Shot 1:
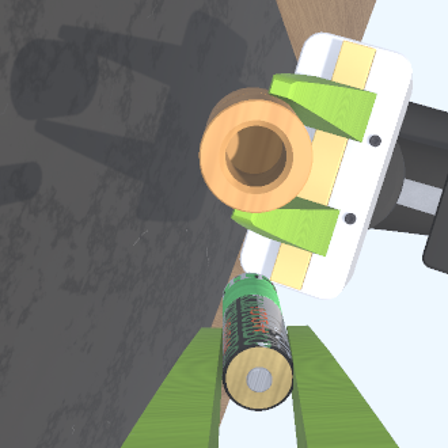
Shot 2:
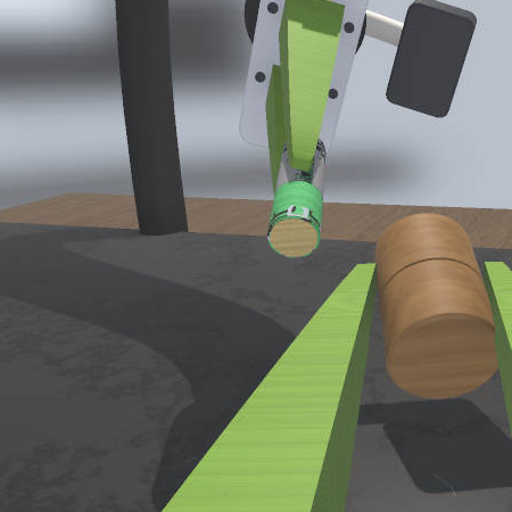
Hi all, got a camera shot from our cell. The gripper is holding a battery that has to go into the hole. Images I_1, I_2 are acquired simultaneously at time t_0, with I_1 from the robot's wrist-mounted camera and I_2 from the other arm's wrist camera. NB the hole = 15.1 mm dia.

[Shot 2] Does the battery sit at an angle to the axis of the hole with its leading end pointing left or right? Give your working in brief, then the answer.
Leading end at [293, 238]
30 mm back along its center line: [300, 181]
If it were straight, that would be at [297, 182]
The difference has a component of 3.6 px right
At about 3.24 px/mm, that's 3.6 / 3.24 = 1.1 mm
Its rear end leans asin(1.1 / 30) = 2° that way, so its leading end points left
=> left

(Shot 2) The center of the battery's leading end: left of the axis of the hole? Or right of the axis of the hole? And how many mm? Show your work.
Leading end at [293, 238], hole at [422, 253]
Gap along the axis ≈ 0.3 mm
Pushed straight in, it lands at [293, 238]
Its miss has a component of 127.0 px left
Scale that way ≈ 3.6 px/mm
Offset = 127.0 / 3.6 = 35.3 mm
=> 35.3 mm left

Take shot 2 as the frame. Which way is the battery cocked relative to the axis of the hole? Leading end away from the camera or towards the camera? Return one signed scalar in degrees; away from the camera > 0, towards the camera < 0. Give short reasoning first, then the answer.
Leading end at [293, 238]
30 mm back along its center line: [300, 181]
If it were straight, that would be at [297, 182]
The difference has a component of 0.6 px towards the camera
At about 2.77 px/mm, that's 0.6 / 2.77 = 0.2 mm
Its rear end leans asin(0.2 / 30) = 0° that way
=> 0

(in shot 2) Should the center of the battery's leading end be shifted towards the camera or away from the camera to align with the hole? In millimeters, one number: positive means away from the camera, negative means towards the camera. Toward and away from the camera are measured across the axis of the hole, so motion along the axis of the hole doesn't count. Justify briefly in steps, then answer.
Leading end at [293, 238], hole at [422, 253]
Gap along the axis ≈ 0.3 mm
Pushed straight in, it lands at [293, 238]
Its miss has a component of 25.9 px towards the camera
Scale that way ≈ 2.88 px/mm
Offset = 25.9 / 2.88 = 9.0 mm
=> 9.0
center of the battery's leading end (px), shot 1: [250, 298]
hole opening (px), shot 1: [256, 157]
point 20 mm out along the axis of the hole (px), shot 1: [258, 172]
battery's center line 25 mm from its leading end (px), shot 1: [254, 332]
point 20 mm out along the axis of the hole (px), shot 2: [414, 214]
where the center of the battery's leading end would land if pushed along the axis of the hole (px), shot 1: [250, 298]

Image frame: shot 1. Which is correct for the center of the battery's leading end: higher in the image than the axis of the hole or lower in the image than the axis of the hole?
lower

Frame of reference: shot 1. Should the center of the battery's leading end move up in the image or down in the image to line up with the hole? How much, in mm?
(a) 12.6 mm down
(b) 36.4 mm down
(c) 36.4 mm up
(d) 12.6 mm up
c

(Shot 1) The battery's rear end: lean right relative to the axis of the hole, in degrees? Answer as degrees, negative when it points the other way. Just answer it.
1
